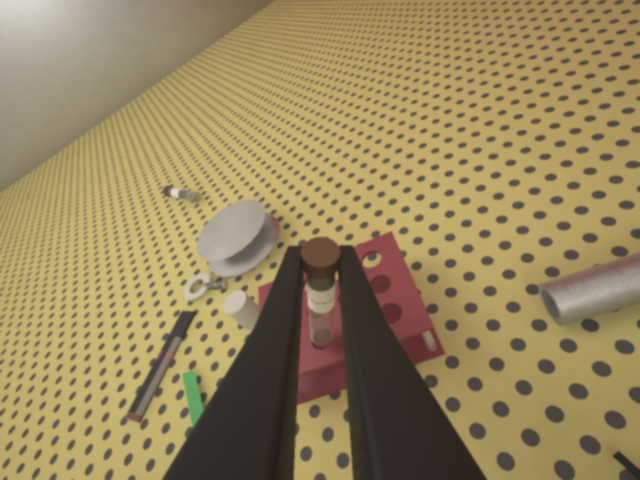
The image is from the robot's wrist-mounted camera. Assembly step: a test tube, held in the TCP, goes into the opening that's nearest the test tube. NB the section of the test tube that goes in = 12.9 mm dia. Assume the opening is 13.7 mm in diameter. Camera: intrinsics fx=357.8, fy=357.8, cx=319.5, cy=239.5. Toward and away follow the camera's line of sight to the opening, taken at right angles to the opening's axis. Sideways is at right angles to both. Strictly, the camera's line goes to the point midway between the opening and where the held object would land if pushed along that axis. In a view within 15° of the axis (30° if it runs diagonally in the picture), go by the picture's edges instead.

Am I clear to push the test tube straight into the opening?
Not yet. Tilt the test tube's back end 17° left and 16° farther from the camera, pivoting on its tip. Move the test tube 1 mm left and 4 mm farther from the camera. Then guide it straight in.
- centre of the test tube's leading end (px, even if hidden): (321, 336)
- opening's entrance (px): (321, 339)
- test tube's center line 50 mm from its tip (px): (321, 288)
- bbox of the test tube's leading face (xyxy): [311, 327, 331, 346]
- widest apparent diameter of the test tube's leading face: 20 px
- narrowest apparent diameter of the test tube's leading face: 19 px
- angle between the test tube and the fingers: 68°
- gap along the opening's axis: 8 mm
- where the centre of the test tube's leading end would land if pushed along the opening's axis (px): (327, 342)
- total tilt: 23°
